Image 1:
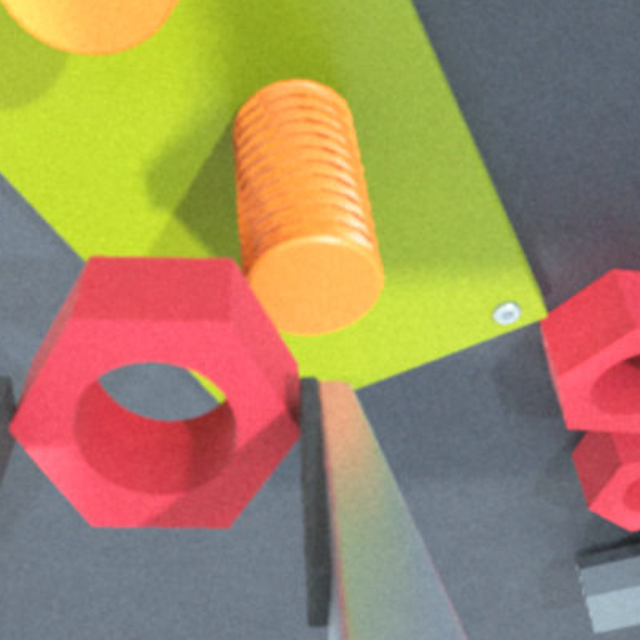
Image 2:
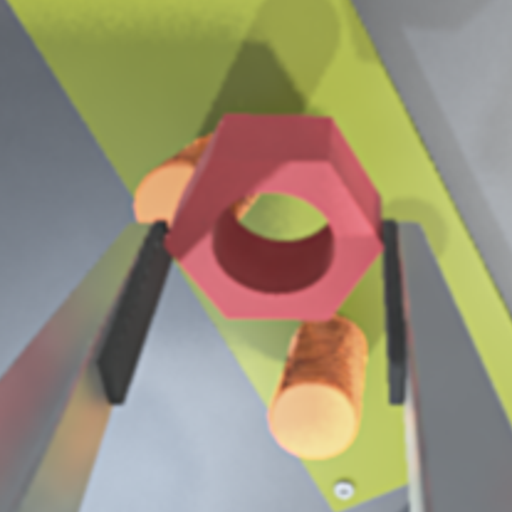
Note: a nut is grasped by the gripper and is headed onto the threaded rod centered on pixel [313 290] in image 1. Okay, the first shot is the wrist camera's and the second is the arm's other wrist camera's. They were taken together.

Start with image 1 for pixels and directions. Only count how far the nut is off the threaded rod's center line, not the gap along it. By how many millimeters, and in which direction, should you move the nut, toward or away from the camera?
4.0 mm toward the camera

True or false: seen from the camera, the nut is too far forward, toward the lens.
False

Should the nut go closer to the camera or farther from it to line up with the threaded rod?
Closer

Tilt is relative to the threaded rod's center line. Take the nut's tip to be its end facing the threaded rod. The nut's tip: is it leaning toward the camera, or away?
away

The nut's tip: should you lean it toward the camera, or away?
toward

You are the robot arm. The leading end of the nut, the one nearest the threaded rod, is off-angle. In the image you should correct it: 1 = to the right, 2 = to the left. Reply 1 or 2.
2

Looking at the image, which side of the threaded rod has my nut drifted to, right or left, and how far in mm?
Left, 17.0 mm

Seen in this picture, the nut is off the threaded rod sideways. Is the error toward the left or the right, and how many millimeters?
Toward the left, 17.0 mm

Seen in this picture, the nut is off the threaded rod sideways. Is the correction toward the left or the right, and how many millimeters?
Toward the right, 17.0 mm
